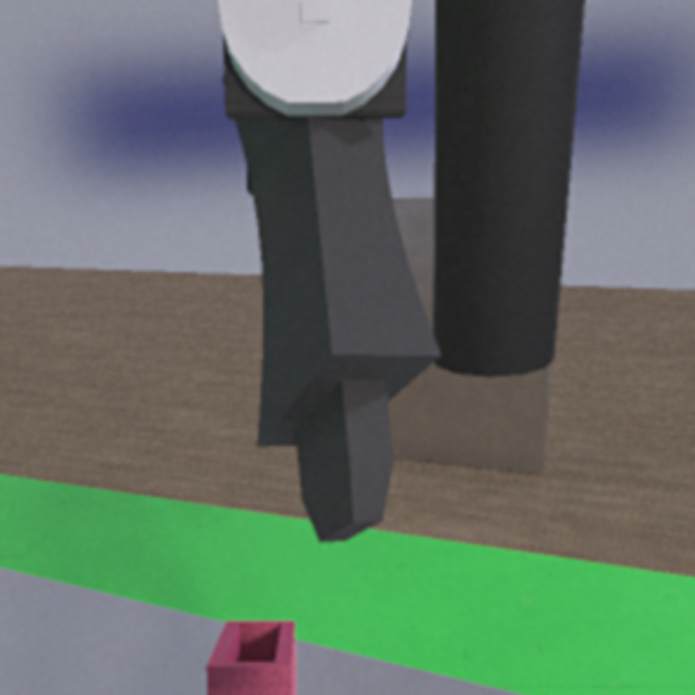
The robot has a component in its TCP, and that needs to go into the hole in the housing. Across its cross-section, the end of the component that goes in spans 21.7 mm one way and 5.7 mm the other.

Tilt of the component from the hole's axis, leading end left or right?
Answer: Right
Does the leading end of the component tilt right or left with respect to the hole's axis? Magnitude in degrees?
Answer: Right, 5°
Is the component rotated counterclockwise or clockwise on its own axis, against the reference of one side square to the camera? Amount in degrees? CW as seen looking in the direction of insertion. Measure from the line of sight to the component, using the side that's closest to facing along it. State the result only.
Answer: Counterclockwise, 20°
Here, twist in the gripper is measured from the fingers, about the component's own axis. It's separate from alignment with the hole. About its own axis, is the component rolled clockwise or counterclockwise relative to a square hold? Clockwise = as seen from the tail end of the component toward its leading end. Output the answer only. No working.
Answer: Counterclockwise
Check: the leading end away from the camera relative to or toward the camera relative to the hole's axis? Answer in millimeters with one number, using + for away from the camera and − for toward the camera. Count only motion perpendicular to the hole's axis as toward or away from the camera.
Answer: 5.6
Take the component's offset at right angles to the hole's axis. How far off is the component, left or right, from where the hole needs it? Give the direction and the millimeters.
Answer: 12.4 mm right
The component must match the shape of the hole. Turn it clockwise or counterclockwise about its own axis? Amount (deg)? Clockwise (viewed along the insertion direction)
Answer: Clockwise, 17°
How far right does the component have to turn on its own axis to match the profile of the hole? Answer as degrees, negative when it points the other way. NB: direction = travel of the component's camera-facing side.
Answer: -17
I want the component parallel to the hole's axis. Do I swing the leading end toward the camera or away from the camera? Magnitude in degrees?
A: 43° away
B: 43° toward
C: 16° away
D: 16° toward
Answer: C
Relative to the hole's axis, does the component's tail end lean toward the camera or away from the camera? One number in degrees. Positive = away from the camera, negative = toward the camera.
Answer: 16
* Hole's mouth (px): [255, 640]
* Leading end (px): [349, 532]
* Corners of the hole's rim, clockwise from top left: [239, 623], [281, 623], [275, 662], [224, 662]
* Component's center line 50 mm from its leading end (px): [312, 168]
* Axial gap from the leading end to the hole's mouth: 13.5 mm
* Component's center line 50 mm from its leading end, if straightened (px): [352, 118]
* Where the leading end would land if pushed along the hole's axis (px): [348, 631]
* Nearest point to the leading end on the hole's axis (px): [254, 537]
